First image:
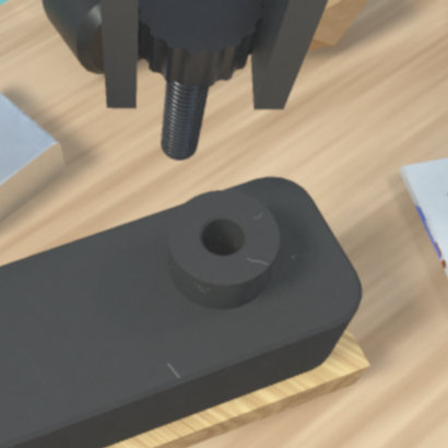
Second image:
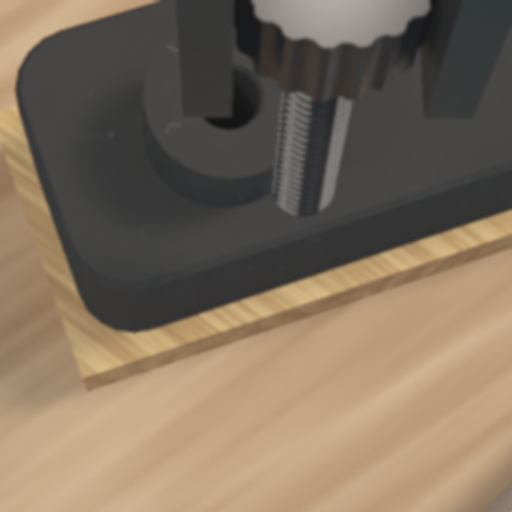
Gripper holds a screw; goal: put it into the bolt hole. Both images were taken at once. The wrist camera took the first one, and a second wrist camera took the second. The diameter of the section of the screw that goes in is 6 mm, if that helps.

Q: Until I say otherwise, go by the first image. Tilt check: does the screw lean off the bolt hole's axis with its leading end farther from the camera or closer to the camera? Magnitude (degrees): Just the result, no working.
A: 9° farther
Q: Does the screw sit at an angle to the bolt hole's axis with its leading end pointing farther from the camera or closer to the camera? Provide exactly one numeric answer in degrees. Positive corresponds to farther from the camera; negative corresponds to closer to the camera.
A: +9
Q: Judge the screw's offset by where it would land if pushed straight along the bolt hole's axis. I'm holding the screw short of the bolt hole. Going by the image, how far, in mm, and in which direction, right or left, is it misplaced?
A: 8 mm, left
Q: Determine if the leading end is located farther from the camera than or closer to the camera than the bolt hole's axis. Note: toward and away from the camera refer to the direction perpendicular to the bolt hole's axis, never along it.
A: farther
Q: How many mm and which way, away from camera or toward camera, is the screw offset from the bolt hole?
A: 12 mm away from the camera.
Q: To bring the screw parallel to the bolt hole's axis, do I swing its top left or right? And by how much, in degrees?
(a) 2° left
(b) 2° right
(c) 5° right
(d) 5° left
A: d
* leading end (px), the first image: (178, 144)
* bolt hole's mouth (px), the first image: (223, 235)
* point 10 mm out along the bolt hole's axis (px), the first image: (227, 199)
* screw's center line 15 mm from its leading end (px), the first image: (187, 87)
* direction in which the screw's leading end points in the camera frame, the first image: [0.00, 0.29, 0.96]
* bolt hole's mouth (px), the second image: (228, 97)
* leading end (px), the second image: (302, 190)
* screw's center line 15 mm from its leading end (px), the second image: (316, 98)
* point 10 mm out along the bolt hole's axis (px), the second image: (236, 50)
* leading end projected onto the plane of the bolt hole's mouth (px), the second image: (292, 215)
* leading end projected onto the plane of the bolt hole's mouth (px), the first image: (178, 172)
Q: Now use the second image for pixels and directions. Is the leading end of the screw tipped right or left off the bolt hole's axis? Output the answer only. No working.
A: right
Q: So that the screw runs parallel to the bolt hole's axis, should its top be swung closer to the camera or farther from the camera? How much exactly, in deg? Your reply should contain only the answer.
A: 8° closer
